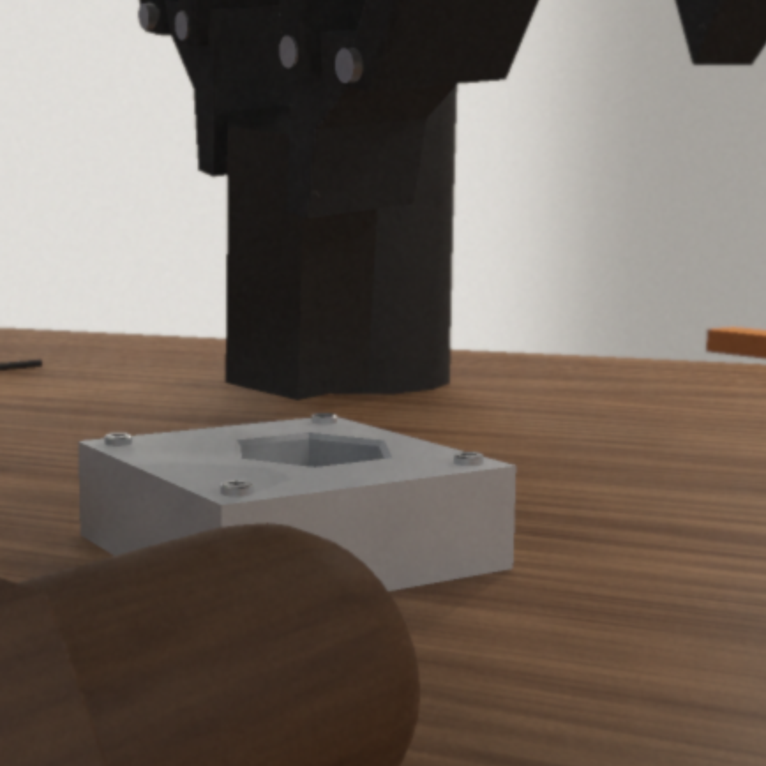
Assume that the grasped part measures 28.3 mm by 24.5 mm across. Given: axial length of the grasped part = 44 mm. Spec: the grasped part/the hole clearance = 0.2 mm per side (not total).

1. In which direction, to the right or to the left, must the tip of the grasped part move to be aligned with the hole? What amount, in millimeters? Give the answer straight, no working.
Right, 2.9 mm
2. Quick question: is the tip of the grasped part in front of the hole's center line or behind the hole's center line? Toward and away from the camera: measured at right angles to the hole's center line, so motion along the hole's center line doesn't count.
Behind
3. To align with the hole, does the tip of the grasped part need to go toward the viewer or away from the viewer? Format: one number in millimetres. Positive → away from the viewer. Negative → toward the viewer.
-3.5
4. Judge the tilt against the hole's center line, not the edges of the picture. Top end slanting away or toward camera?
toward
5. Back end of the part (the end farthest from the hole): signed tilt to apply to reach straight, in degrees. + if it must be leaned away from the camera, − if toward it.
14°
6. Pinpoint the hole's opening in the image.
(311,448)
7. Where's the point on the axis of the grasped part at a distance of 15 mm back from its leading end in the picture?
(298,288)
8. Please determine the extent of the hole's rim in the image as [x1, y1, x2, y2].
[239, 434, 385, 464]
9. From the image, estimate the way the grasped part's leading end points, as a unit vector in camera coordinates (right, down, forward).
[-0.01, 0.93, 0.37]
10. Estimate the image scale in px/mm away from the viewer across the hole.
1.1
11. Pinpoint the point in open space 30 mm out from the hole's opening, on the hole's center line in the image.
(312,278)
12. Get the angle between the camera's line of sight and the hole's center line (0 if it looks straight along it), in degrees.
79°
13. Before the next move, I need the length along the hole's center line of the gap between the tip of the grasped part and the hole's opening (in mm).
13.6 mm
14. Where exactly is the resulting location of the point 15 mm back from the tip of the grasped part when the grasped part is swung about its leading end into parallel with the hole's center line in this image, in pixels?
(295,284)
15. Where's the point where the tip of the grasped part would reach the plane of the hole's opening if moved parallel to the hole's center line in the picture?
(295,444)
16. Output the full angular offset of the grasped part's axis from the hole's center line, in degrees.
14°
